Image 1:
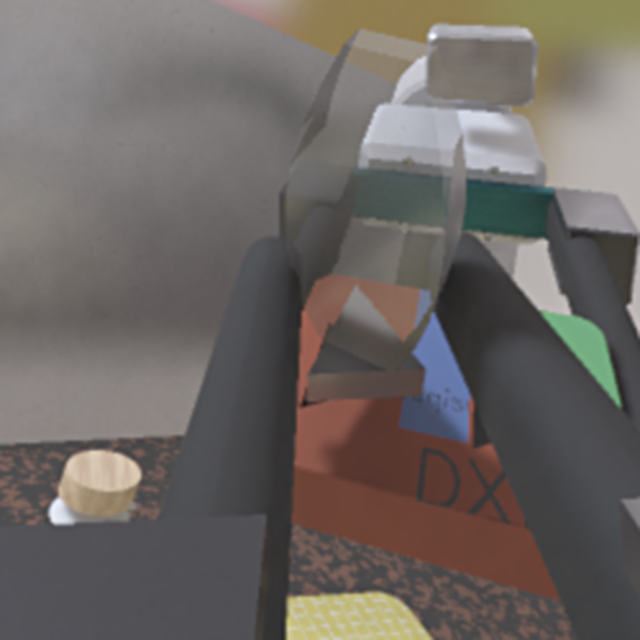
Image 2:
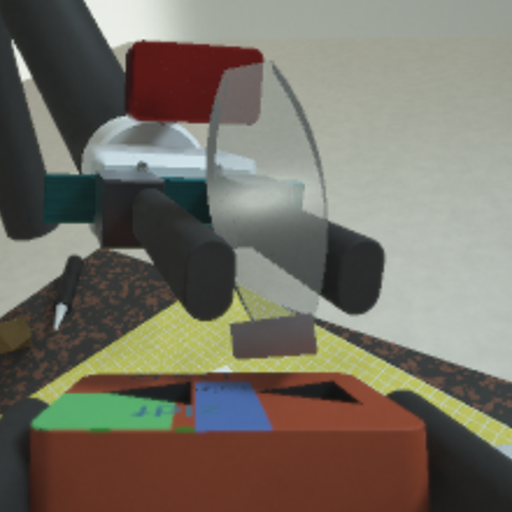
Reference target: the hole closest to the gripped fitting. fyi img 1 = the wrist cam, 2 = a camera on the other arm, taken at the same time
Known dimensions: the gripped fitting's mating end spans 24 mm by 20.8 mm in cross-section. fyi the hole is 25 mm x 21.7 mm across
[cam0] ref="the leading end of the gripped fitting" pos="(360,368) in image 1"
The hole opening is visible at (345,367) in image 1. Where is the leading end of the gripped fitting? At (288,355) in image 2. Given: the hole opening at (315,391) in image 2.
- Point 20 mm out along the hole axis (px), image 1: (345,296)
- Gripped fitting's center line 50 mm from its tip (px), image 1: (377,188)
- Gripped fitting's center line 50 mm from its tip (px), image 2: (262,165)
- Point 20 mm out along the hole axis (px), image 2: (312,305)
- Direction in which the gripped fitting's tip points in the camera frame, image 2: [0.09, 0.97, -0.24]
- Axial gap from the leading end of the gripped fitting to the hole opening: 7.5 mm
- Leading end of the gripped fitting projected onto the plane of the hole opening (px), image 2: (290,386)
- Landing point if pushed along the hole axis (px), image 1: (360,394)
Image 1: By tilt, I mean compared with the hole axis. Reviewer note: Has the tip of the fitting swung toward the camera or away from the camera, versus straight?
The tip has swung 9° away from the camera.
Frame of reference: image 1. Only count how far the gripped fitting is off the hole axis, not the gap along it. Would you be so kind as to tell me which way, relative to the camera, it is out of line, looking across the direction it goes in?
Toward the camera
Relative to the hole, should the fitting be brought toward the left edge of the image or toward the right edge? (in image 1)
It should be brought toward the left edge.
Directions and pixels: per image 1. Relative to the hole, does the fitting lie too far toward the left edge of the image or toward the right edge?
It lies too far toward the right edge.
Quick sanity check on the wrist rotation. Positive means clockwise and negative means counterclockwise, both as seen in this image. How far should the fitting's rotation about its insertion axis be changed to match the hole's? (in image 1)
-11°
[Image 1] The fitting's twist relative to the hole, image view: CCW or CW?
CW
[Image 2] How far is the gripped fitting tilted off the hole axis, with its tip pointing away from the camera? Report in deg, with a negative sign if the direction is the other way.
-7
